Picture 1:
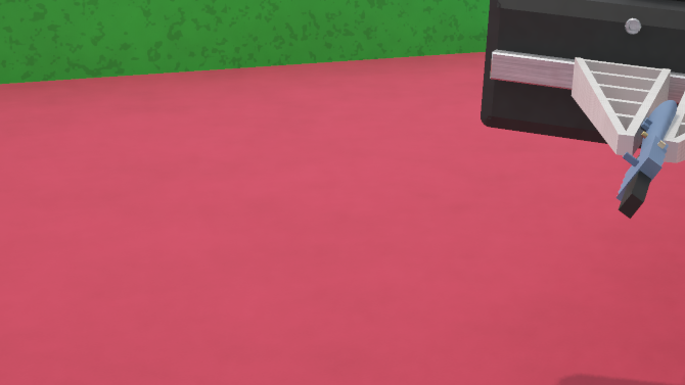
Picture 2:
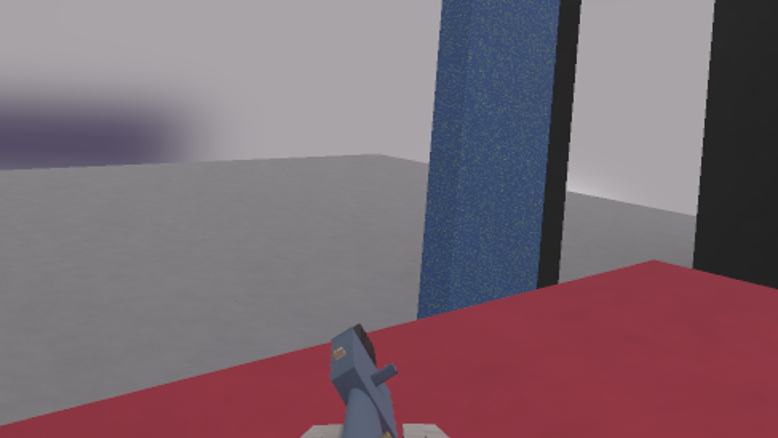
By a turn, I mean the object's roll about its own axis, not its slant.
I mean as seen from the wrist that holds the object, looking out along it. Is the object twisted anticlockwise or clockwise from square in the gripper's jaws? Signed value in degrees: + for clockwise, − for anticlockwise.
-30.7
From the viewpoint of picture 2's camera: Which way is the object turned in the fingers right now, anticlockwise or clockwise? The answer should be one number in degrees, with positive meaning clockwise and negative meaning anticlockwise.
-30.7
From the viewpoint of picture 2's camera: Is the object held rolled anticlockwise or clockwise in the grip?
anticlockwise
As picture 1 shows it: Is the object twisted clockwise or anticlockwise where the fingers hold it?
clockwise
